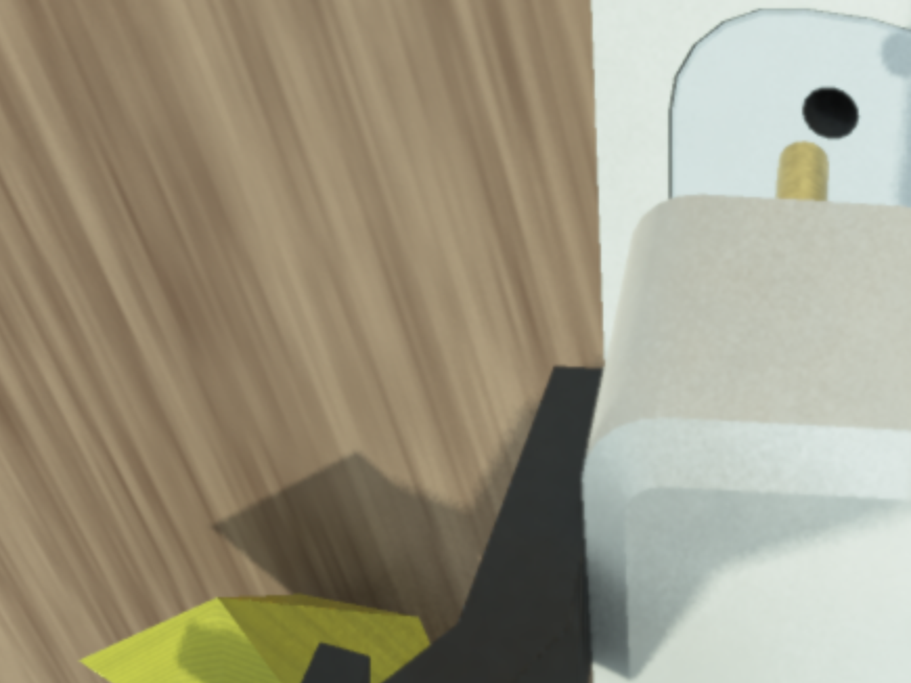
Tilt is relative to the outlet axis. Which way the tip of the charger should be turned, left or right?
It should be turned to the right.
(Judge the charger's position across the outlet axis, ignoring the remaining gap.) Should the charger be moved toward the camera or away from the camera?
away from the camera
